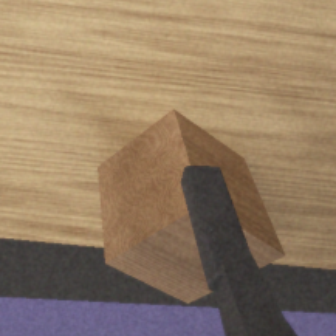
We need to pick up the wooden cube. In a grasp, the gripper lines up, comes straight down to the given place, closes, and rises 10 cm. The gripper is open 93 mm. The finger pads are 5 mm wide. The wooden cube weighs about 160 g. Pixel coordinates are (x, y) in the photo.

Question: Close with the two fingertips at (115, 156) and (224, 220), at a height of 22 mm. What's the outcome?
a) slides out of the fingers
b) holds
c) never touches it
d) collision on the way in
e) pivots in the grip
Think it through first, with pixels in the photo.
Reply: Way in: clear.
The fingers overlap it by 43 mm from their tips.
Width at the pads: 63 mm
Once gripped, the pads press on it head-on.
Weight: about 160 g
Center of mass: (181, 206), 1 mm horizontally from the middle of where it's gripped
The pads can hold that.
Answer: b
